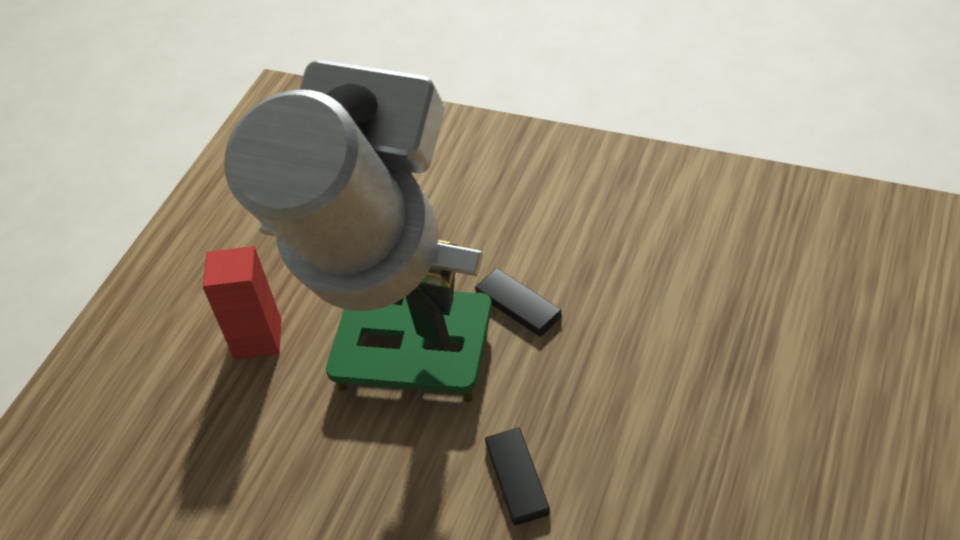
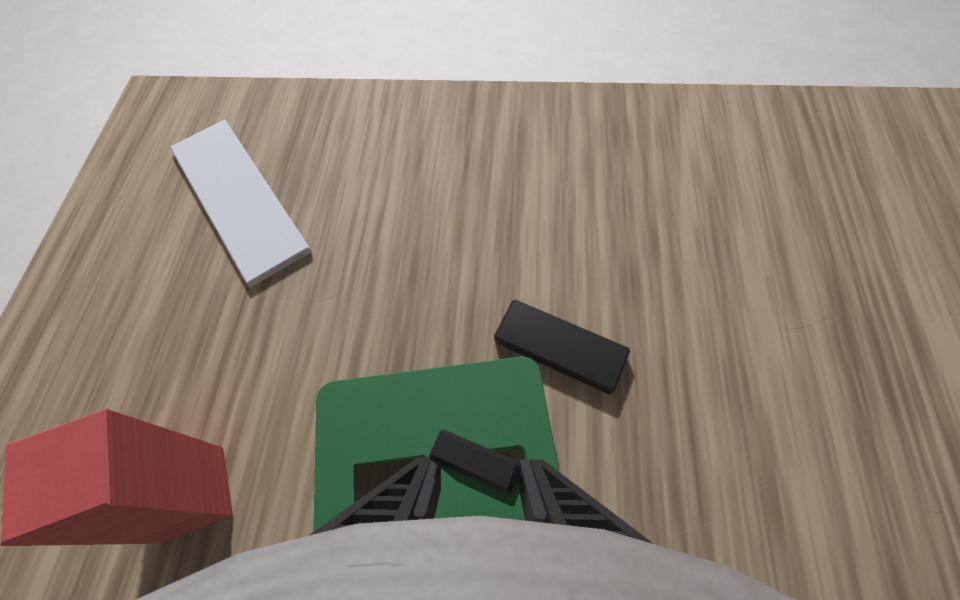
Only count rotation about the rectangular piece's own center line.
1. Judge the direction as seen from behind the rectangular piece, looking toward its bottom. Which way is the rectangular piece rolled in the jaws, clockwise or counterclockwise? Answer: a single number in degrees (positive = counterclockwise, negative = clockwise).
-22
